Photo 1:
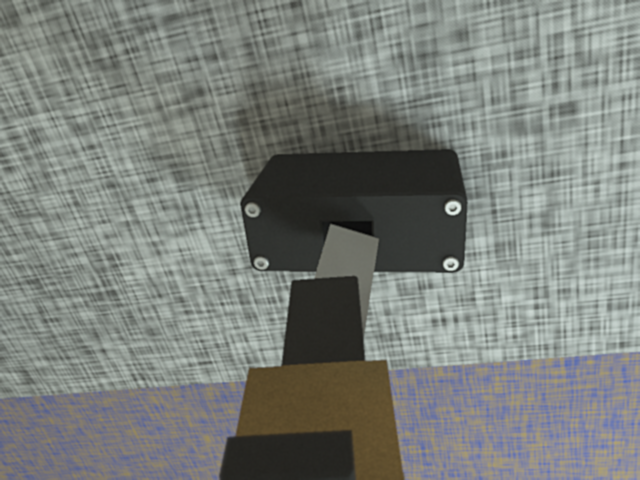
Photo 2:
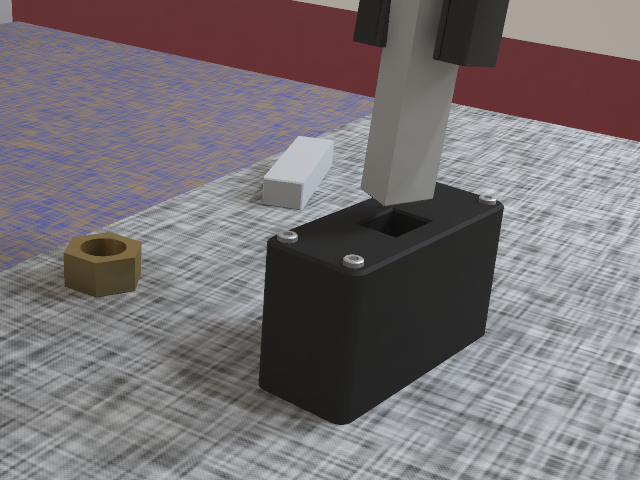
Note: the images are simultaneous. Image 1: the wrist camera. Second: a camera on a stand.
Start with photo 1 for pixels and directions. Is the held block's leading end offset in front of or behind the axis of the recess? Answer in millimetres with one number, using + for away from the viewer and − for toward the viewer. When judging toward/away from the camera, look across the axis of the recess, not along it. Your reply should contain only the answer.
-2
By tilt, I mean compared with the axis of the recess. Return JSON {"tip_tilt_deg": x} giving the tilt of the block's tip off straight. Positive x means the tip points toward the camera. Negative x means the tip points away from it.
{"tip_tilt_deg": 5}
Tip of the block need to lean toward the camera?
No
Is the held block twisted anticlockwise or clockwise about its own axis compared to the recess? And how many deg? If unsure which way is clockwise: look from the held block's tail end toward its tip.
20° clockwise
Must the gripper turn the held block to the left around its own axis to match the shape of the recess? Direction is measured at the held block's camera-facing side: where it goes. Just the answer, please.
Yes
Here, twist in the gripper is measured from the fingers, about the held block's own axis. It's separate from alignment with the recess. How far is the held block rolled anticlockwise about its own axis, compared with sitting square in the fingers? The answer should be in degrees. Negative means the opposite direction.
-20
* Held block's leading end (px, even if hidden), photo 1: (350, 244)
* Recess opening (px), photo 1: (347, 238)
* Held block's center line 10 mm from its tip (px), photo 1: (346, 259)
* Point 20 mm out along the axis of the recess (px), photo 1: (341, 264)
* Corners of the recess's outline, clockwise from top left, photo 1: (321, 222), (371, 221), (373, 253), (324, 253)
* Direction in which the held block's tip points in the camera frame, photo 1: [0.16, -0.56, 0.81]
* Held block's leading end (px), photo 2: (396, 195)
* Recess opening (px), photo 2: (394, 221)
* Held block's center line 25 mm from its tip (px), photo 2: (409, 120)
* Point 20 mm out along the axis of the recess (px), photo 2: (400, 161)
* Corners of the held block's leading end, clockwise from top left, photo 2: (363, 190), (407, 184), (429, 199), (384, 206)
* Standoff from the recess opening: 8 mm
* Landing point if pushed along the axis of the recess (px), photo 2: (393, 219)
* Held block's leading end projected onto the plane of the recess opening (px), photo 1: (352, 234)
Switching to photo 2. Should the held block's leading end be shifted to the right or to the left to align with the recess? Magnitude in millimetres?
0 mm
